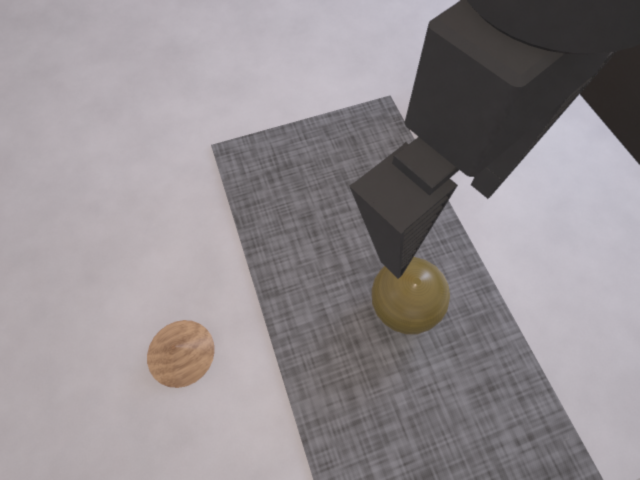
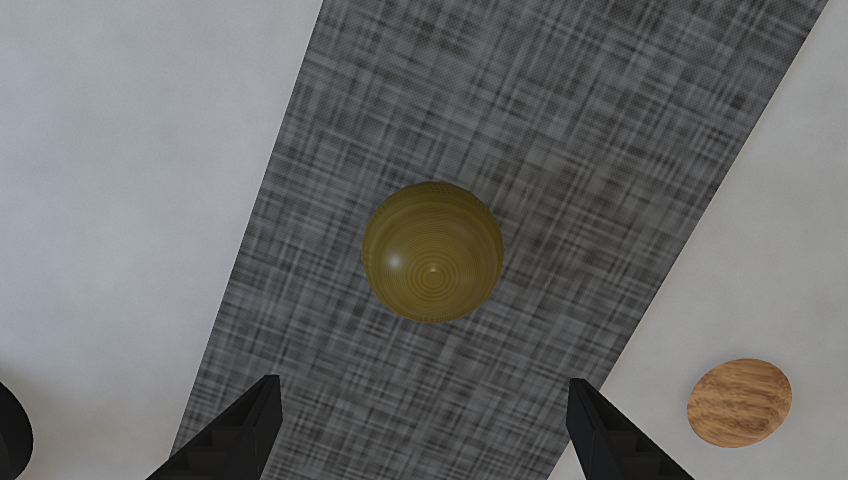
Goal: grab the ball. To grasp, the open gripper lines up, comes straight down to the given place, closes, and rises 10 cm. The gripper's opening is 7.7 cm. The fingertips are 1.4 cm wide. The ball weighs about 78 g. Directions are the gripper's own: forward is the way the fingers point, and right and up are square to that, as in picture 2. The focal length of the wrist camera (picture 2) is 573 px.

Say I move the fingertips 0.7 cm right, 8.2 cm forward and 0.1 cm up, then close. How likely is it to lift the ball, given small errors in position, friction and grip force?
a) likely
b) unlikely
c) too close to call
b

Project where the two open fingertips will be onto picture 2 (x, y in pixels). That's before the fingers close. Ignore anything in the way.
[347, 282] and [538, 284]

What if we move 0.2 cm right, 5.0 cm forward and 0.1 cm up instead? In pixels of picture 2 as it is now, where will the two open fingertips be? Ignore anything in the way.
[319, 316] and [539, 319]

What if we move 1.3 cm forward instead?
[292, 372] and [557, 375]
